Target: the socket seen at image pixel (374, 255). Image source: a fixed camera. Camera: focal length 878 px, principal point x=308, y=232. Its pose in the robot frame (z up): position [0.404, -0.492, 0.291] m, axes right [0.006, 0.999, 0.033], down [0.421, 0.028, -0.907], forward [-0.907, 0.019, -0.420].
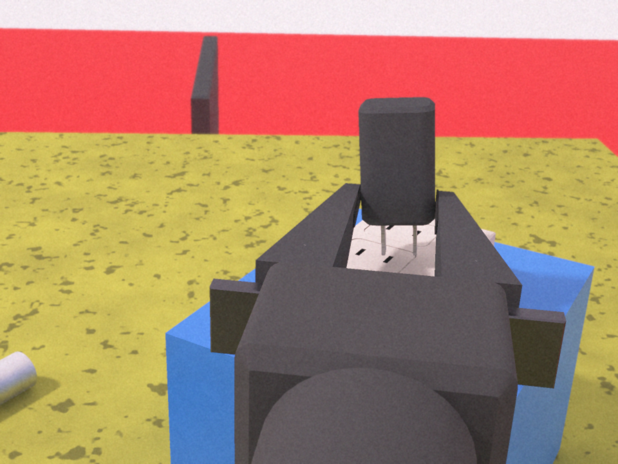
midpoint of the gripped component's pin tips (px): x=399, y=253
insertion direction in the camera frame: [-0.03, 0.91, 0.42]
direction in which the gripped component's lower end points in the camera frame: [0.05, 0.94, 0.34]
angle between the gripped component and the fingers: 95 deg
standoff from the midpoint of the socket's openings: 0.42 cm
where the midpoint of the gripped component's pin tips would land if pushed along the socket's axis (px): x=398, y=262
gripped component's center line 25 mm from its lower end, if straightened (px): x=404, y=196
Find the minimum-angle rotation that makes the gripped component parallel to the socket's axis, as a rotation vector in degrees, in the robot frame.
[-5, 5, 0]
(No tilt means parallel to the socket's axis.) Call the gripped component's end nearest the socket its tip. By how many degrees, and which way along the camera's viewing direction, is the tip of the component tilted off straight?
5° toward the camera
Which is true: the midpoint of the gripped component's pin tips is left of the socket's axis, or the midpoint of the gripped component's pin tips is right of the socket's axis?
right
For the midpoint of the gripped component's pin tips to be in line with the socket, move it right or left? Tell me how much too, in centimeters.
1.02 cm left
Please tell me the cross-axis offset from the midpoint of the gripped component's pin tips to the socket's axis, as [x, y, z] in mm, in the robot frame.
[-5.5, -9.6, 0.0]
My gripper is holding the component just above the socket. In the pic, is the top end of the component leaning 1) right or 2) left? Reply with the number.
2
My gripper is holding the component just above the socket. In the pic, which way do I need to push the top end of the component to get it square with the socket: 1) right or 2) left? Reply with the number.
1
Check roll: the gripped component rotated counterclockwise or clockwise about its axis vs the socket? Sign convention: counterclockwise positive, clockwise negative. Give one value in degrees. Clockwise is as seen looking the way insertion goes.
21
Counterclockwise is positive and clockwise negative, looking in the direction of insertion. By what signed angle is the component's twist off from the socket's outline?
+21°
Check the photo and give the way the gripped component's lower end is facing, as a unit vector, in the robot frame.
[0.09, 0.08, -0.99]
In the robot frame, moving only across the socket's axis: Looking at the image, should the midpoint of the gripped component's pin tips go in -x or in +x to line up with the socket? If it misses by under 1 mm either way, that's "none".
-x
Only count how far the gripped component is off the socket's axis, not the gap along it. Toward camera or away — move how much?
4.3 mm away from the camera.
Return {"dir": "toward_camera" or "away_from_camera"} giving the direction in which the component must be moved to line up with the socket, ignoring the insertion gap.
{"dir": "away_from_camera"}
